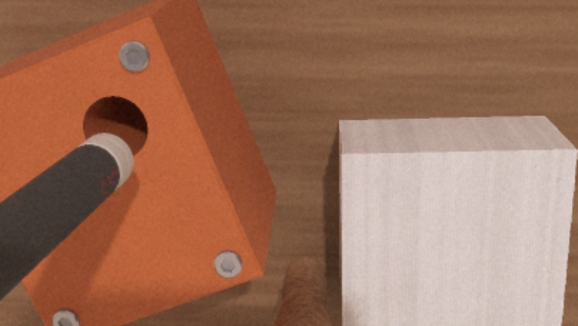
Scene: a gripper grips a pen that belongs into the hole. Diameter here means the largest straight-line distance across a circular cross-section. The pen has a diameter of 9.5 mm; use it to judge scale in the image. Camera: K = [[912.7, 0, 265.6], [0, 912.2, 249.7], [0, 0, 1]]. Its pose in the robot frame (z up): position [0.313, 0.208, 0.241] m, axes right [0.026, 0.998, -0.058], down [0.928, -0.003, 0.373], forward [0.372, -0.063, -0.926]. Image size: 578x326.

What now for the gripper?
Swing the pen's tail end 5° right, pivoting on its leading end. Shift the pen 3.2 mm left. Then push it straight in.

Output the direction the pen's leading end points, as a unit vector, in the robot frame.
[0.03, 0.09, -1.00]

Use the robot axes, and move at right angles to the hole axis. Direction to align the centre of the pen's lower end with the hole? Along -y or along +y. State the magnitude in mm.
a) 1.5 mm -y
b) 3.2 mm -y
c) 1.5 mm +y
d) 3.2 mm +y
b
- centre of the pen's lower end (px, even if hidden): (108, 158)
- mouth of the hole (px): (115, 128)
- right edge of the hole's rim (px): (147, 129)
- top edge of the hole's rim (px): (113, 96)
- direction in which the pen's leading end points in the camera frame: [0.14, -0.35, 0.93]
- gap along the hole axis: 20.4 mm
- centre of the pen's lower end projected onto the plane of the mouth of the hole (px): (131, 129)
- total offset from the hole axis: 3.2 mm
